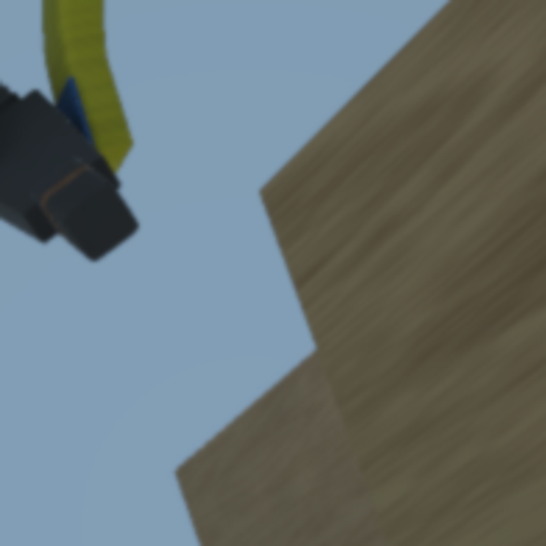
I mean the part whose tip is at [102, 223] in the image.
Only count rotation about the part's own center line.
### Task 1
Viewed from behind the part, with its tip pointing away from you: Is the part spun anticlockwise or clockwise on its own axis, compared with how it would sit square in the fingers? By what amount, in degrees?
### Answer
26° clockwise

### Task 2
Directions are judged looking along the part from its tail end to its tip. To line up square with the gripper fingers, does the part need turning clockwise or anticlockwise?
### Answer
anticlockwise

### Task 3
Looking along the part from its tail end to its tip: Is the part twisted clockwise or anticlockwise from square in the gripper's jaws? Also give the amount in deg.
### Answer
26° clockwise

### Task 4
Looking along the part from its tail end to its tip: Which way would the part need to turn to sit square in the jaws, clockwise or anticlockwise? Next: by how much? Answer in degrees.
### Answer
26° anticlockwise
